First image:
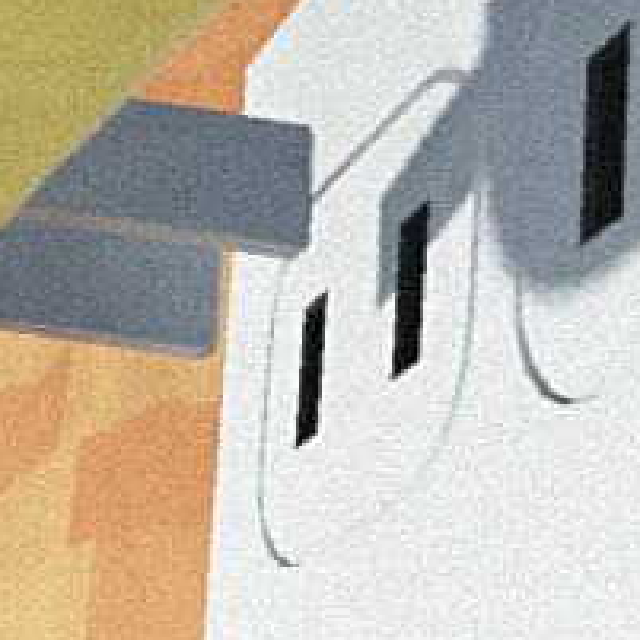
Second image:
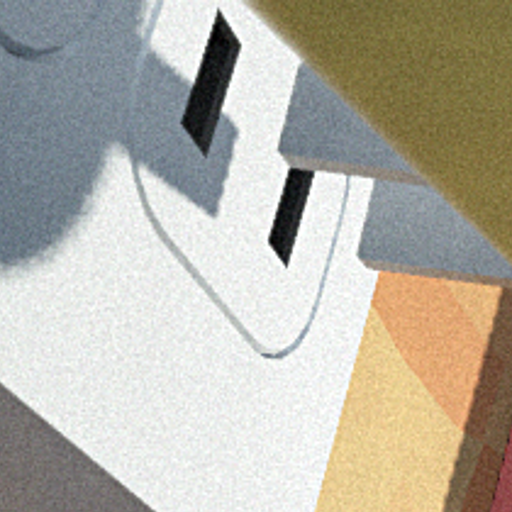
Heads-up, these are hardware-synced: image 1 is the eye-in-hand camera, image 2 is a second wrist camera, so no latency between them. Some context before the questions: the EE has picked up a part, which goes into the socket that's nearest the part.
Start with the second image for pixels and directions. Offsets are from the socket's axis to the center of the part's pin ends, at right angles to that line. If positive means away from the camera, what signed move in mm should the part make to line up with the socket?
+3.6 mm

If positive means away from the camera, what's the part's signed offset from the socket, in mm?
-3.6 mm

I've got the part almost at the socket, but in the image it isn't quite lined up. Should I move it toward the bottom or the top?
top

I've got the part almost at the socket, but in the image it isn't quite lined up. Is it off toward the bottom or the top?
bottom

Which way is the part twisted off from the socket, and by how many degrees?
Counterclockwise, 4.0°
